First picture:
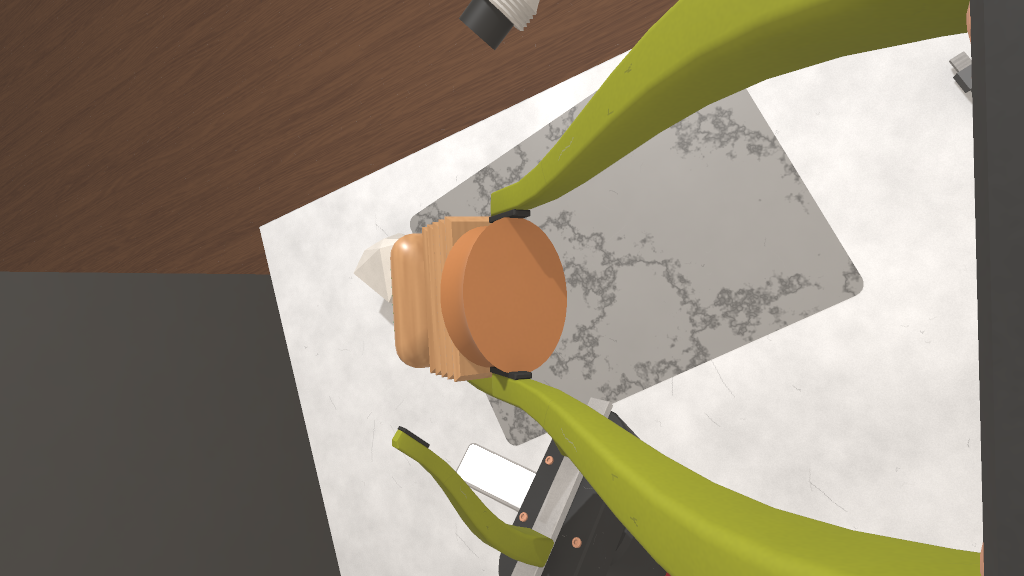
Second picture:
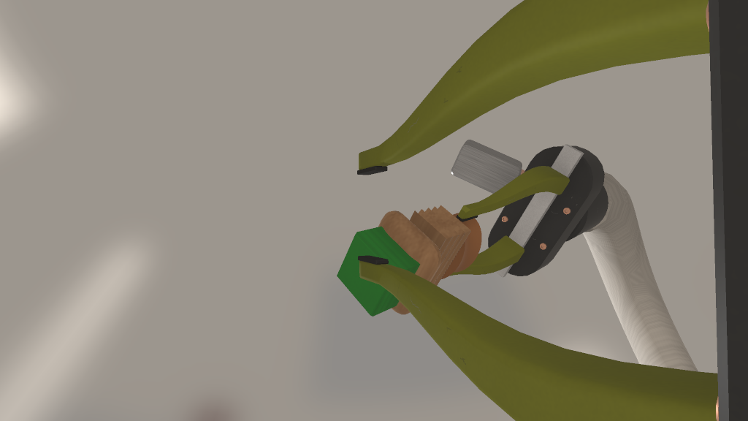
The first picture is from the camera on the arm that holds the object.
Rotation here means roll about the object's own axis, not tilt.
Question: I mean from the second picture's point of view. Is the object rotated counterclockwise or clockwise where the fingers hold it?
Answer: clockwise
